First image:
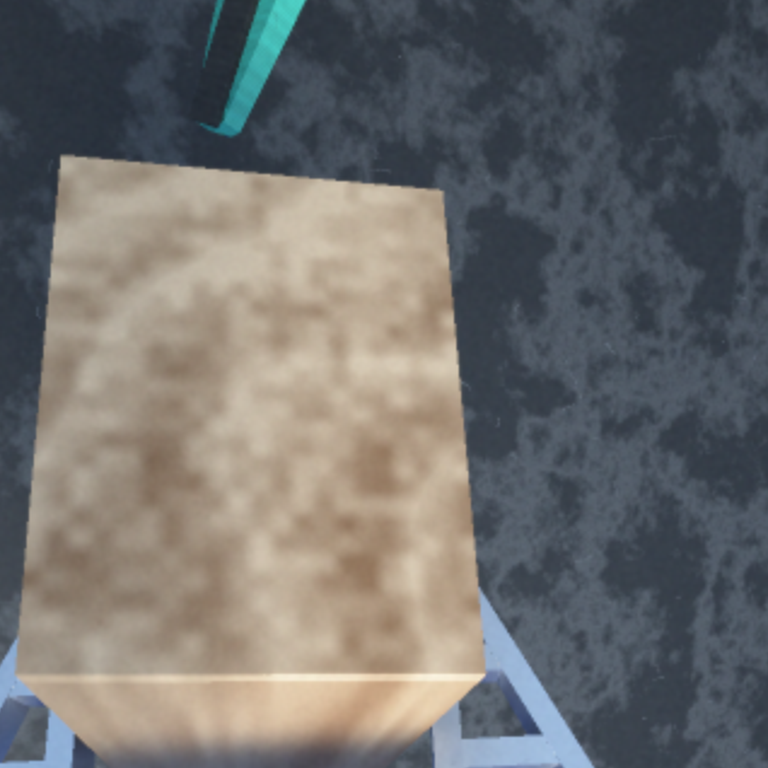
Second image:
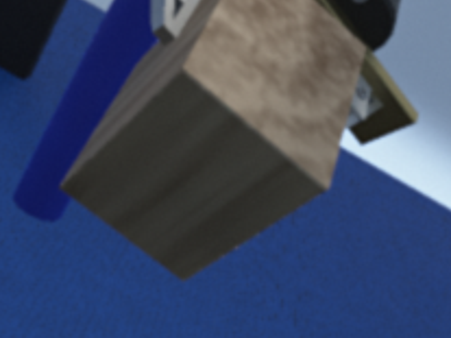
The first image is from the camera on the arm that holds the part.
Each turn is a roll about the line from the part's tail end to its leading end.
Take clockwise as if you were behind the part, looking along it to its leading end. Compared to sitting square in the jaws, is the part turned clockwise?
Yes
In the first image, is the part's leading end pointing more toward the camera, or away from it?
Away
